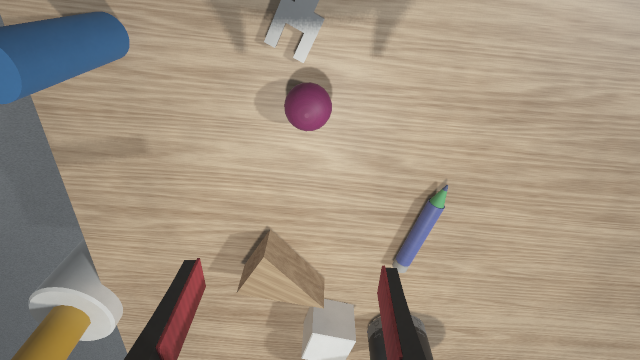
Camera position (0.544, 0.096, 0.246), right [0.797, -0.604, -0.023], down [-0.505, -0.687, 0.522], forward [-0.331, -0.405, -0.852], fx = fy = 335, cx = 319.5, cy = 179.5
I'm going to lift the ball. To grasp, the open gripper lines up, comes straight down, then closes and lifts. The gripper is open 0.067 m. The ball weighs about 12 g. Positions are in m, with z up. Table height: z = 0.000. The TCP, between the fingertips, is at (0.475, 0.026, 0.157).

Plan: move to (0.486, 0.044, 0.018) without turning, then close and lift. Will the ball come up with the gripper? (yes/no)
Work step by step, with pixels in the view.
Open fingertips: (258, 102) and (353, 105)
Their height above the table: 0.018 m
Way in: clear.
The fingers overlap it by 0.016 m from their tips.
Width at the pads: 0.033 m
Once gripped, the pads press on it about 10° from head-on.
Weight: about 12 g
Center of mass: (308, 107), 0.003 m horizontally from the middle of where it's gripped
The pads can hold that.
Answer: yes

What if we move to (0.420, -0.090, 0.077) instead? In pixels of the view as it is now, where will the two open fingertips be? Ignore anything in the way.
(299, 310) and (385, 313)

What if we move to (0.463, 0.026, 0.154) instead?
(185, 279) and (353, 286)
